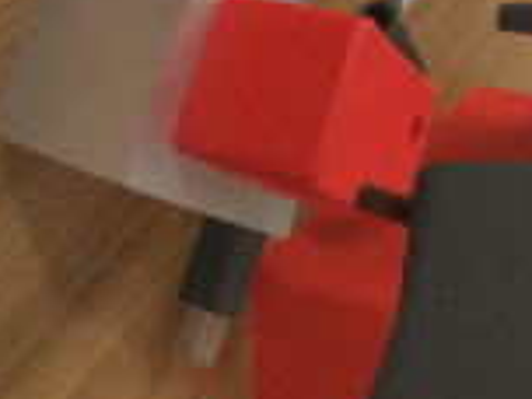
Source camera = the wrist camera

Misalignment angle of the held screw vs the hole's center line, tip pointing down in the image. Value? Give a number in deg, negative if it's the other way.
-4

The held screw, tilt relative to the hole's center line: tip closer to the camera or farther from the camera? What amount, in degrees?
Unclear from this view: somewhere between 19 degrees closer and 19 degrees farther. I'd look again from closer, or from another side.

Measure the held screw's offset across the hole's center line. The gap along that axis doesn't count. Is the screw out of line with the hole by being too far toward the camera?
Yes

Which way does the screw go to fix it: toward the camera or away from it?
Away from the camera, 49.2 mm.
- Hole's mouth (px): (416, 129)
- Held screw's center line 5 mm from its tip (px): (389, 204)
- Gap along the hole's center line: 11.4 mm
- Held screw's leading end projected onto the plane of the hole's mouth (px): (297, 176)
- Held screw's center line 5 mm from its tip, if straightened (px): (389, 202)
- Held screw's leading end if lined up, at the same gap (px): (465, 141)
